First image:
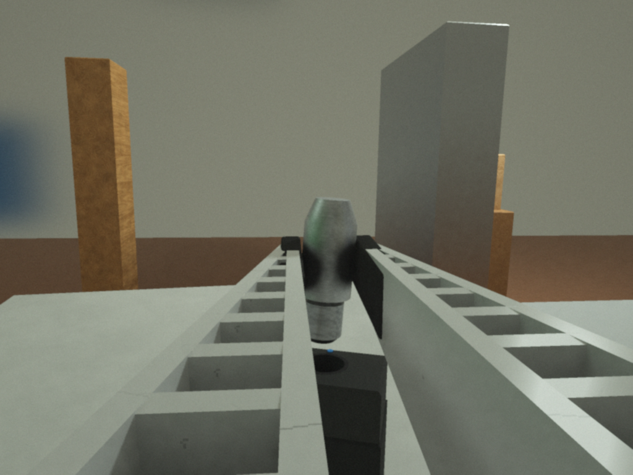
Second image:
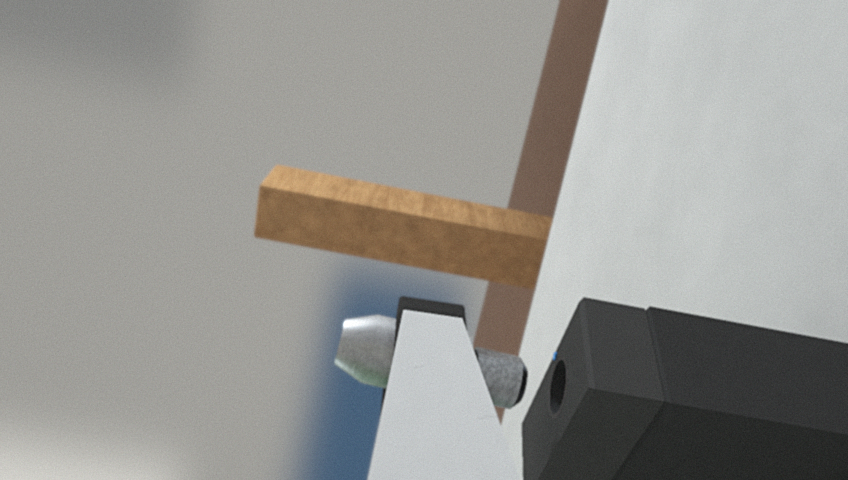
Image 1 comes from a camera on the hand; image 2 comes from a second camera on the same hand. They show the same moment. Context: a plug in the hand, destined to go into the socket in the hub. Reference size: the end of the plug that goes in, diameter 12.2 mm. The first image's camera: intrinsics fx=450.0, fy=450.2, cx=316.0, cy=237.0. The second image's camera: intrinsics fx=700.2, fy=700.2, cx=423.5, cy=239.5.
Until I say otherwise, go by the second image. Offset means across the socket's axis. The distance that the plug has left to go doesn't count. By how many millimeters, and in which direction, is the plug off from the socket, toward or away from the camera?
1 mm away from the camera
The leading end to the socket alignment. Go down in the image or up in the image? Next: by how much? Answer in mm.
1 mm up
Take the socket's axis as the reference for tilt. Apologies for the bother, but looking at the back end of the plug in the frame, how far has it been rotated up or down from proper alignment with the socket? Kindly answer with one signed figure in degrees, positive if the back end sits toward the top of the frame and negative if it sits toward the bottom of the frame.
+3°
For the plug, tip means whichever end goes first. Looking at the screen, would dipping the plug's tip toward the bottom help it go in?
No
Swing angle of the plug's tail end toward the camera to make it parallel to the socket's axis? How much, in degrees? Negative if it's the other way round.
-2
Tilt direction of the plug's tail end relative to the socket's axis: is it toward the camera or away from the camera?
toward
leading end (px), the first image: (321, 338)
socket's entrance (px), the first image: (324, 363)
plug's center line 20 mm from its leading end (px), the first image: (326, 275)
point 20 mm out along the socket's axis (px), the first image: (325, 301)
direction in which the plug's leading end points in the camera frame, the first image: [-0.08, 0.98, 0.16]
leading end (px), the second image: (521, 384)
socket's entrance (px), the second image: (557, 386)
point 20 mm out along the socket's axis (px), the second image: (473, 371)
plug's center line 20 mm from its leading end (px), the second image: (438, 364)
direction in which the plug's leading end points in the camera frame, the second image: [0.97, 0.24, 0.08]
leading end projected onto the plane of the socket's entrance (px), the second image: (556, 390)
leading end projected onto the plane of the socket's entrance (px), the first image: (320, 363)
